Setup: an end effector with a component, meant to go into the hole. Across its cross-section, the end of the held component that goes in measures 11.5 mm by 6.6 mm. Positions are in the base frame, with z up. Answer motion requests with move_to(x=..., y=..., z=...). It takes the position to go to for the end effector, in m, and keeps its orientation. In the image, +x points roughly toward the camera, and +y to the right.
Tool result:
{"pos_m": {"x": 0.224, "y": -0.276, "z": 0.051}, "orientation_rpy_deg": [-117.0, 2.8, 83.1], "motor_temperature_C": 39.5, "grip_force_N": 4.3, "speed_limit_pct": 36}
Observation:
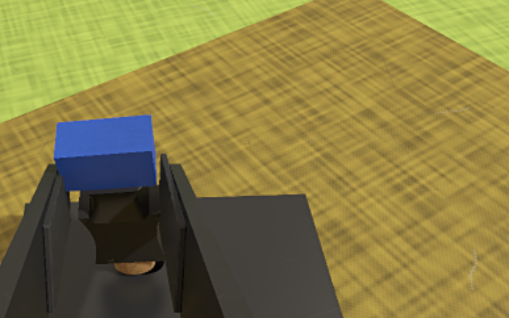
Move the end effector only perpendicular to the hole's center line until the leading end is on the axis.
move_to(x=0.222, y=-0.274, z=0.051)

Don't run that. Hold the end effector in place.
move_to(x=0.224, y=-0.276, z=0.051)
